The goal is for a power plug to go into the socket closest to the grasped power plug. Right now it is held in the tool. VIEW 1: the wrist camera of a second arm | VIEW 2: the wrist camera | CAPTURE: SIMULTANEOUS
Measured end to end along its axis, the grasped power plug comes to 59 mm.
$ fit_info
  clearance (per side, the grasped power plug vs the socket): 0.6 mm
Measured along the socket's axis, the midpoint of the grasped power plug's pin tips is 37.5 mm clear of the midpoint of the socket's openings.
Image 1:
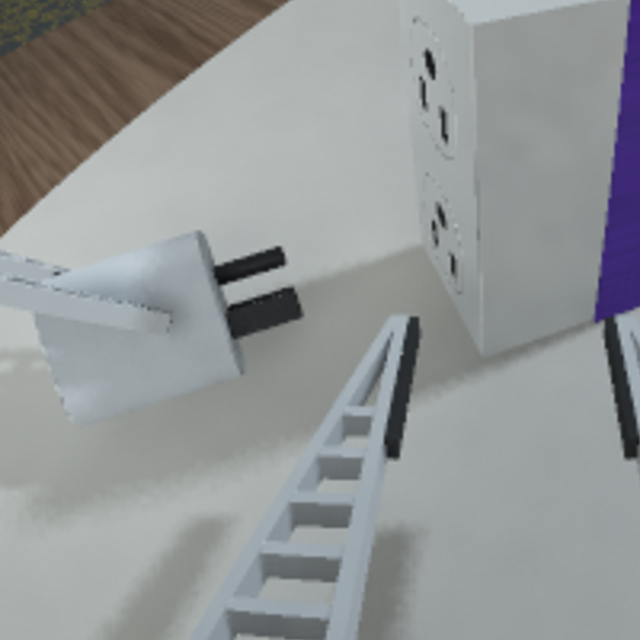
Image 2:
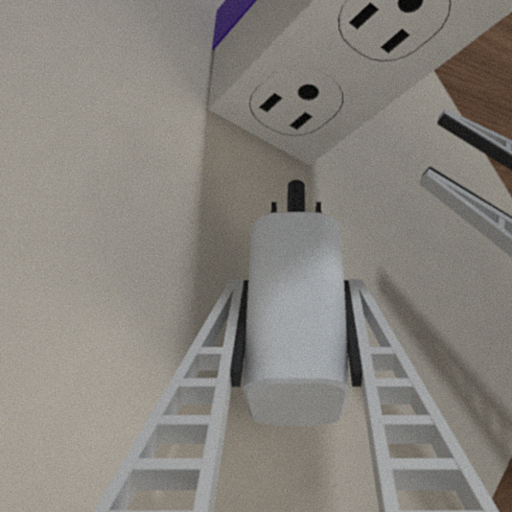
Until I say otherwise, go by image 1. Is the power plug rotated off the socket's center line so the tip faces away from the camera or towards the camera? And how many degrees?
0°

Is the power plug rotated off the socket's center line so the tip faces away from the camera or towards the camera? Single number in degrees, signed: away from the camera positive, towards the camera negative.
0

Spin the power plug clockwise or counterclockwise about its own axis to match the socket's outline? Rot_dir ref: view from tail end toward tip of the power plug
Clockwise

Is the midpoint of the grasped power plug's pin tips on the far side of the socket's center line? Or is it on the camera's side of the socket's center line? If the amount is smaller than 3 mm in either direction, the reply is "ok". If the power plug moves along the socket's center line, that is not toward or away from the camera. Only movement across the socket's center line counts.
ok
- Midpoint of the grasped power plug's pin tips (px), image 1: (291, 279)
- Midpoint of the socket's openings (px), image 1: (442, 234)
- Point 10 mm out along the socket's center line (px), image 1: (403, 246)
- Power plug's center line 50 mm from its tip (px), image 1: (92, 342)
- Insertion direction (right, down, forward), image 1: [0.91, -0.29, 0.29]
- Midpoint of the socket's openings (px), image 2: (296, 103)
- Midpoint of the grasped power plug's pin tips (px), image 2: (296, 196)
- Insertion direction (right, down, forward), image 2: [0.00, -0.84, 0.54]
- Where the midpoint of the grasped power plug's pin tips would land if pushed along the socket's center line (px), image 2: (296, 102)
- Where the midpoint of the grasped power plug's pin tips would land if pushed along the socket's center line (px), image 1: (442, 233)

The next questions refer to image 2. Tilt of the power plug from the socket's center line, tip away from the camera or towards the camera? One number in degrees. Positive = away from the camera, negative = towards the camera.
0

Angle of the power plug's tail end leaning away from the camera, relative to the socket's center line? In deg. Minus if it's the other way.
0
